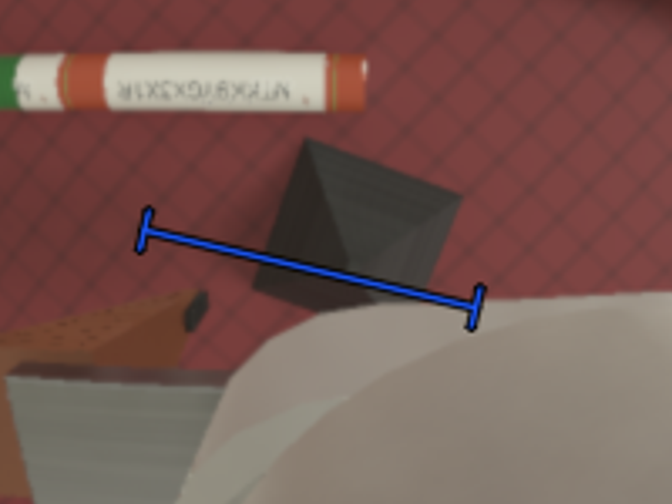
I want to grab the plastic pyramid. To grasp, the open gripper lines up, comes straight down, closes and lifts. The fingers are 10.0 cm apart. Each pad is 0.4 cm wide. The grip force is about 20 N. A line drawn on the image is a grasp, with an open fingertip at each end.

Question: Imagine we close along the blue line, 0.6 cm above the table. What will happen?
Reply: It slips out of the fingers as they lift.
